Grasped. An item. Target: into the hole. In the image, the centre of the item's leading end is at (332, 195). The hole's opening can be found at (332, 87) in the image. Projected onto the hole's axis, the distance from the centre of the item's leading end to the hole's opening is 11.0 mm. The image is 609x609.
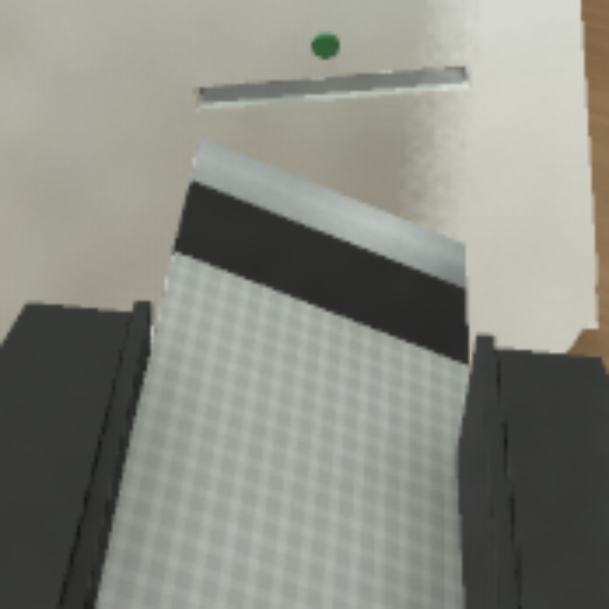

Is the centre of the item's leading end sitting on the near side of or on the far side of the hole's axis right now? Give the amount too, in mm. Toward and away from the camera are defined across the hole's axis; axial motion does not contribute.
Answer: far side, 1 mm

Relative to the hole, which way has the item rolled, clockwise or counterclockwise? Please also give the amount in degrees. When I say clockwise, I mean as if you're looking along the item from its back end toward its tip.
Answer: clockwise, 31°

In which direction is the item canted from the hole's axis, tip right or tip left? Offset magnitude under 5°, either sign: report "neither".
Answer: neither

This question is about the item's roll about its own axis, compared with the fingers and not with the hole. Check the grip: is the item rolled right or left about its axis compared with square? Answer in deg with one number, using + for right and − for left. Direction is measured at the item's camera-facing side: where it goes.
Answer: 19
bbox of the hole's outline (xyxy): [198, 69, 467, 105]
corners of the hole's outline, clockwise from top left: (198, 90), (465, 69), (467, 85), (201, 105)
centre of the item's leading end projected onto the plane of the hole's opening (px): (338, 94)
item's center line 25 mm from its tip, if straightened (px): (313, 540)
